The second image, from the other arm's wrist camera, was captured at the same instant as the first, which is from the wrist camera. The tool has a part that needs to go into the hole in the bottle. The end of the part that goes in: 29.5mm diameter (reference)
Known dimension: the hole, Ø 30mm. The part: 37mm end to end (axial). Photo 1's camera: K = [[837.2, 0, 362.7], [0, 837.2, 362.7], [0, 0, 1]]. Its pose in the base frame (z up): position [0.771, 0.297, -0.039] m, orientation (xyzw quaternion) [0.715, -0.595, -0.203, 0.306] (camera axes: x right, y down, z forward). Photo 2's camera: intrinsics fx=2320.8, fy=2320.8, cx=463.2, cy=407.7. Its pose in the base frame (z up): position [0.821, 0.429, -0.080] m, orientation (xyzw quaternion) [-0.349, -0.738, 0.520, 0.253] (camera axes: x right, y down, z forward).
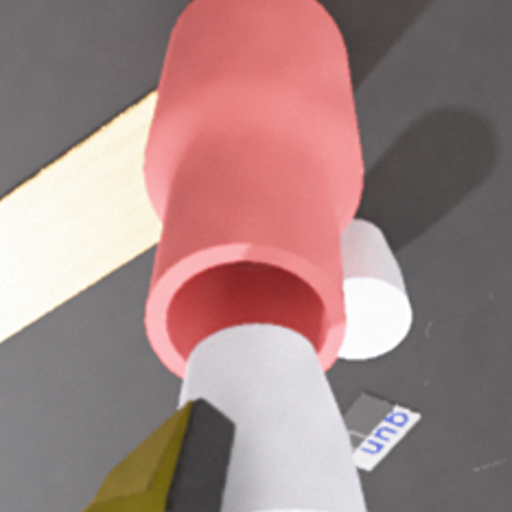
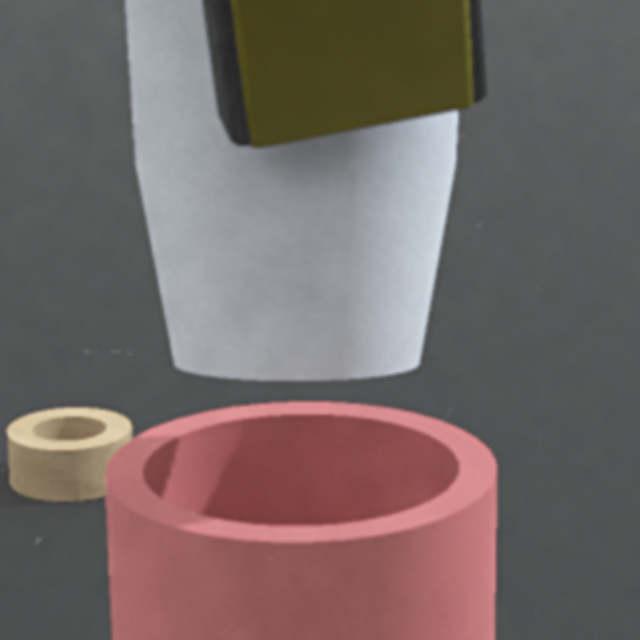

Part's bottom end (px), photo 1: (252, 366)
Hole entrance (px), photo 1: (248, 326)
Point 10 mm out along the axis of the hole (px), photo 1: (246, 363)
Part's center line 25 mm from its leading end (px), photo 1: (264, 489)
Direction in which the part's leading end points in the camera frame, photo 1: [-0.16, -0.78, 0.61]
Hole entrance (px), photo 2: (301, 466)
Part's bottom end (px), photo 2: (297, 362)
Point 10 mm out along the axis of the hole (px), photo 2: (300, 366)
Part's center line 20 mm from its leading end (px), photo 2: (296, 148)
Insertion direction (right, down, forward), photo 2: [-0.01, 0.94, 0.33]
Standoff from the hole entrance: 0.99 cm
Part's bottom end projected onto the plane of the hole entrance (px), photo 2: (298, 461)
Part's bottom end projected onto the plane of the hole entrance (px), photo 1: (253, 330)
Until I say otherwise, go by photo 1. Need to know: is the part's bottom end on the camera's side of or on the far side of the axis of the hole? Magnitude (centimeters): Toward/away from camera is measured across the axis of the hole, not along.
Far side, 0.09 cm
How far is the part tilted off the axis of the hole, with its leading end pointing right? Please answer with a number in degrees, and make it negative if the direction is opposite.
-6
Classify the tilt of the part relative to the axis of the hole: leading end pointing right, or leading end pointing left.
Left
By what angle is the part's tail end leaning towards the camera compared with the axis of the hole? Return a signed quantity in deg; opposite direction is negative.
-8
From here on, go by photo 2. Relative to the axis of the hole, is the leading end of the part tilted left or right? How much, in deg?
Left, 1 deg
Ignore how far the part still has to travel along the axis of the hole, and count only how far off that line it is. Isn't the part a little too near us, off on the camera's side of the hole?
No
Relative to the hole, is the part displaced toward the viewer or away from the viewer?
Away from the viewer
